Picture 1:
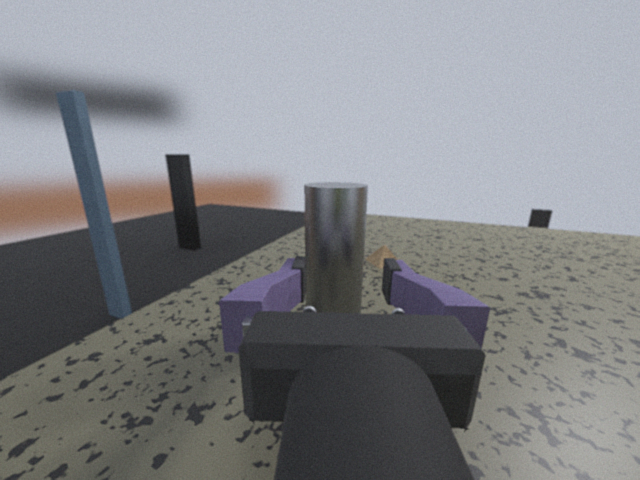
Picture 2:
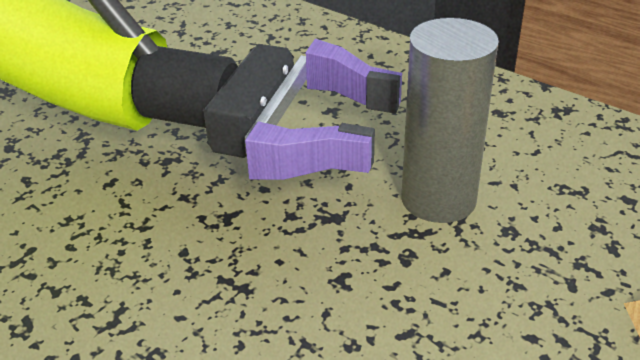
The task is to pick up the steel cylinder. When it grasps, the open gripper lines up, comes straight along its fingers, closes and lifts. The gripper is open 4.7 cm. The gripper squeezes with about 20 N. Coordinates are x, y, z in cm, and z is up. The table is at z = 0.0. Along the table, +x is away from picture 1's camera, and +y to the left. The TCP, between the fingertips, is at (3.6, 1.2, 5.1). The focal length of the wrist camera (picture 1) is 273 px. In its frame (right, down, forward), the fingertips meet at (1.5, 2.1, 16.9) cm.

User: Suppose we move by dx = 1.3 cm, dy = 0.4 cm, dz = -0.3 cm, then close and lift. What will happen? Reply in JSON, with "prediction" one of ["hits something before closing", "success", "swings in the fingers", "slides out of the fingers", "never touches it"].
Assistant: {"prediction": "slides out of the fingers"}

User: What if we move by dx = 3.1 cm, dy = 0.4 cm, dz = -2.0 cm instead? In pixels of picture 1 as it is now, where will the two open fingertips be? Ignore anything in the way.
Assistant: (303, 281) and (365, 282)

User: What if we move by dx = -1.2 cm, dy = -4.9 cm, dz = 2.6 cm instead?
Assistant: (393, 238) and (480, 239)
